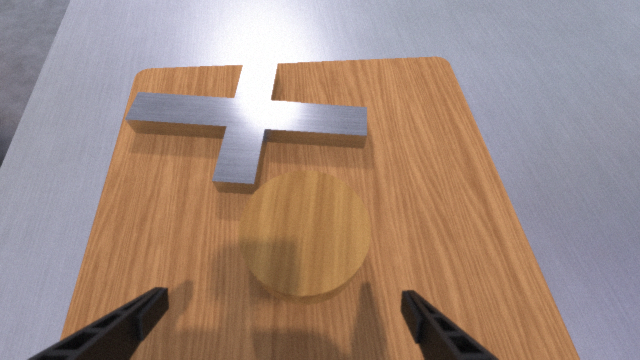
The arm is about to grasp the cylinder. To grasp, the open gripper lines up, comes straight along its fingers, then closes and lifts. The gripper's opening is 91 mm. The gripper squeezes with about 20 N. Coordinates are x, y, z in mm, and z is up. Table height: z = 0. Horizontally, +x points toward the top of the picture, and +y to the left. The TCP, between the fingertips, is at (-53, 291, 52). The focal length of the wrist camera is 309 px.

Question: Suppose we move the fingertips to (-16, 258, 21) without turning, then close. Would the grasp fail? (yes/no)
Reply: yes

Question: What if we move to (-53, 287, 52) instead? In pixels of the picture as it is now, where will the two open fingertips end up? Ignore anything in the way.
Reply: (180, 297) and (412, 300)

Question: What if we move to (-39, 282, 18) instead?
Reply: (220, 279) and (397, 281)

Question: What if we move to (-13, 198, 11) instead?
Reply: (376, 236) and (531, 239)

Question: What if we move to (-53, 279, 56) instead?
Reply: (196, 295) and (434, 298)
